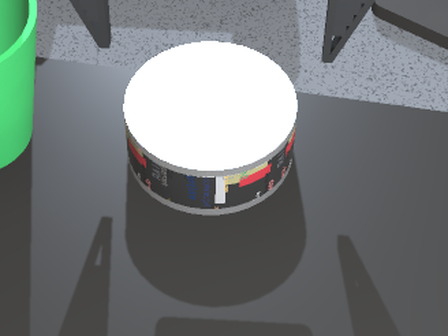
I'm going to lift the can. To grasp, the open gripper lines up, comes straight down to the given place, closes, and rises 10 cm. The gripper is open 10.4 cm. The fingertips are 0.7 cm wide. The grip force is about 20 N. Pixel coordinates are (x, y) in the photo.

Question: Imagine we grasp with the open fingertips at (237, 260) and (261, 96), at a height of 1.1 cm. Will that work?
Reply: No.
